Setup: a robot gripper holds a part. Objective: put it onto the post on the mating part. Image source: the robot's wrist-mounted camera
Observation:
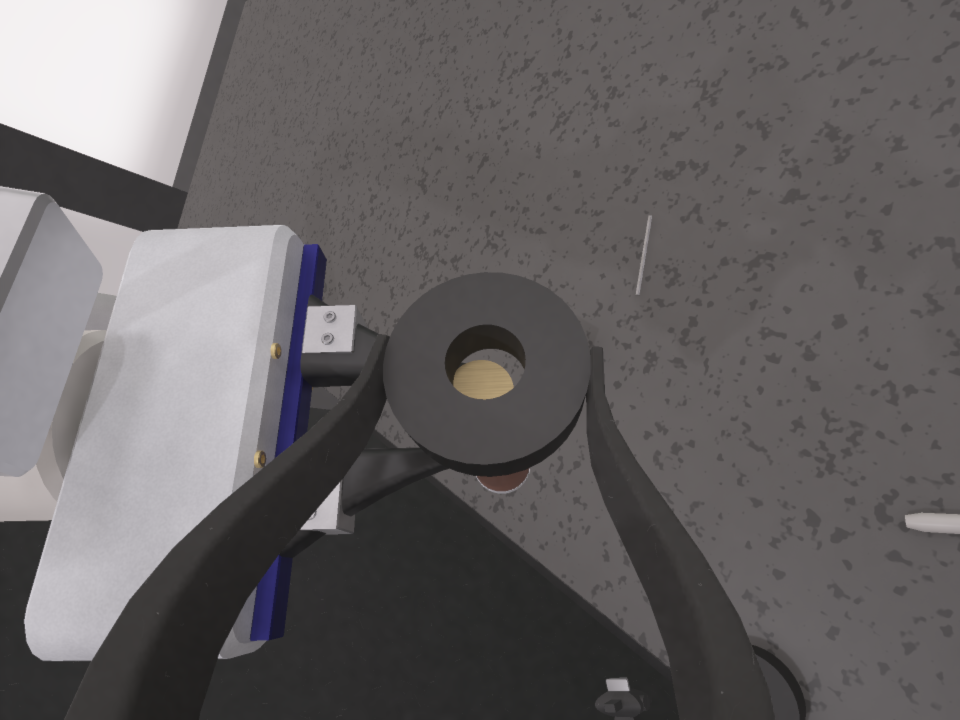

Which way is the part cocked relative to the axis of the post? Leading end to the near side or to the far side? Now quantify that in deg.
1 deg to the near side
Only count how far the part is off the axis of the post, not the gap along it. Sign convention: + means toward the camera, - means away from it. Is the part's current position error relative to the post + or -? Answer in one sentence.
The error is -.
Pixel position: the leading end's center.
(489, 382)
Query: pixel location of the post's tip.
(479, 391)
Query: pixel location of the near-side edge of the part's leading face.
(514, 473)
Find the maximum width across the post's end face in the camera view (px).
68
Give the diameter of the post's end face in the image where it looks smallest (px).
63
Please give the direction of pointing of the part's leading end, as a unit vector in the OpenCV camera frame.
[0.10, 0.40, 0.91]
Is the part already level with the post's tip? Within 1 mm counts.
Yes
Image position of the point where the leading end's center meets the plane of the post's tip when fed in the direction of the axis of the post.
(489, 382)
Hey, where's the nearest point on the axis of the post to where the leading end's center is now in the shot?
(479, 390)
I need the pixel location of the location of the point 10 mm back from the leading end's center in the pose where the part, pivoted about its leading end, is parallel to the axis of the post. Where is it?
(486, 369)
